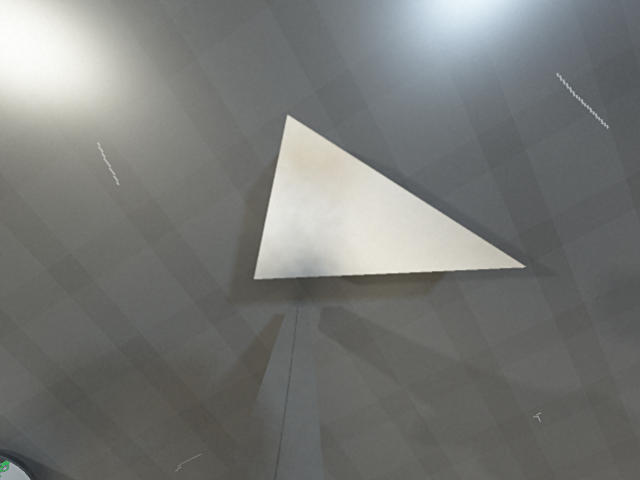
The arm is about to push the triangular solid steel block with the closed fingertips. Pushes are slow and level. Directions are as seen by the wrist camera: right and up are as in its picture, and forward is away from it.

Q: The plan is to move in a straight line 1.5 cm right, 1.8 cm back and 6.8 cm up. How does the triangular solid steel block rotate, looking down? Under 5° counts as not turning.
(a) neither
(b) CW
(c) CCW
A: b

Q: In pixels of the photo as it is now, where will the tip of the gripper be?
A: (331, 161)

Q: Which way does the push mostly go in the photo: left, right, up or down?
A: up

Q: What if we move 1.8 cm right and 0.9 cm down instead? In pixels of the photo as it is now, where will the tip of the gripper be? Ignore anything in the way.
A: (337, 337)

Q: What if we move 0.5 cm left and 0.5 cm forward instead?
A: (290, 314)

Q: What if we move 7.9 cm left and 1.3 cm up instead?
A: (130, 290)
